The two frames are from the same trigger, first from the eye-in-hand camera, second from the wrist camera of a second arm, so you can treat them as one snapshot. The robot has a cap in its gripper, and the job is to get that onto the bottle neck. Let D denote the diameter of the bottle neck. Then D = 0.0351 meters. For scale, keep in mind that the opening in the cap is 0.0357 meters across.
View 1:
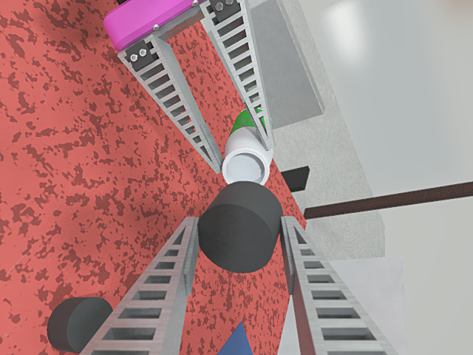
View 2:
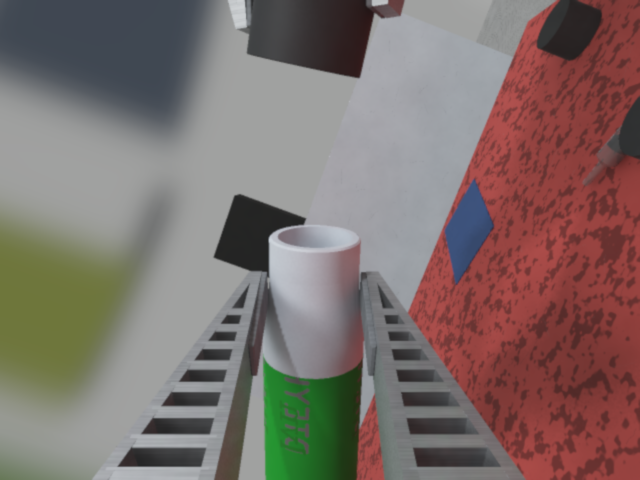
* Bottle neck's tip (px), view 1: (245, 171)
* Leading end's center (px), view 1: (248, 213)
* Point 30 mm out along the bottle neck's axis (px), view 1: (242, 188)
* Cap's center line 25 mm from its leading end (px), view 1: (235, 237)
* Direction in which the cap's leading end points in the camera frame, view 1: [0.29, -0.39, 0.87]
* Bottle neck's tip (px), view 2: (315, 236)
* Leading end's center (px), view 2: (303, 66)
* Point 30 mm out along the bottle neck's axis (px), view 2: (316, 157)
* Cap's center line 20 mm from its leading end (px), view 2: (315, 3)
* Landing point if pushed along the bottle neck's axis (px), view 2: (302, 234)
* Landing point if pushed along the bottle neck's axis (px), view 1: (253, 171)

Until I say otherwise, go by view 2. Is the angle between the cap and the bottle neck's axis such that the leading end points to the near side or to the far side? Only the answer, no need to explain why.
Far side

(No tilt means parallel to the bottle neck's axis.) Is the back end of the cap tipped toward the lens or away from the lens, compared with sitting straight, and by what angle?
Toward the lens, 4.9°

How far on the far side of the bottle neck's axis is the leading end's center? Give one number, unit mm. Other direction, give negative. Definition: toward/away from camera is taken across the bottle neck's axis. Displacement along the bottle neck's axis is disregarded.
3

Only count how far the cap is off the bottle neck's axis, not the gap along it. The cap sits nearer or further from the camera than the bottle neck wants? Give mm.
Further, 3 mm.

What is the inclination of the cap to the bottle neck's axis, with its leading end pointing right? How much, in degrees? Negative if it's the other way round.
-10.3

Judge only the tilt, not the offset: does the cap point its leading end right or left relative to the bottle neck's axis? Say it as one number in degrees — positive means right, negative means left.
-10.3

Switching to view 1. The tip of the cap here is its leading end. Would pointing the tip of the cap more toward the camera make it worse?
Yes

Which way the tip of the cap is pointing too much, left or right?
It points too much to the right.

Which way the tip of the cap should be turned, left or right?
It should be turned to the left.
